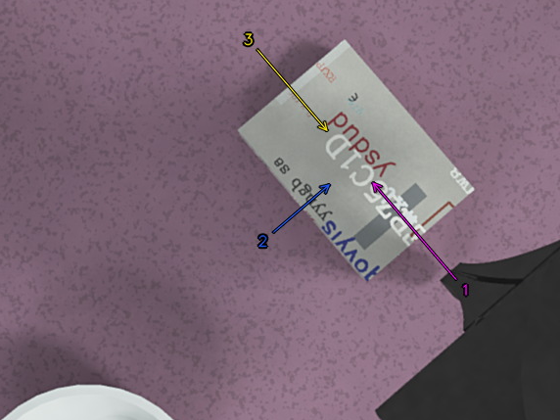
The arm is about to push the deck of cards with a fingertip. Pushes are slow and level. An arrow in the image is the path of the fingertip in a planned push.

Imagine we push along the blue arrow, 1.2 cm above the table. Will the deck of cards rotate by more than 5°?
No
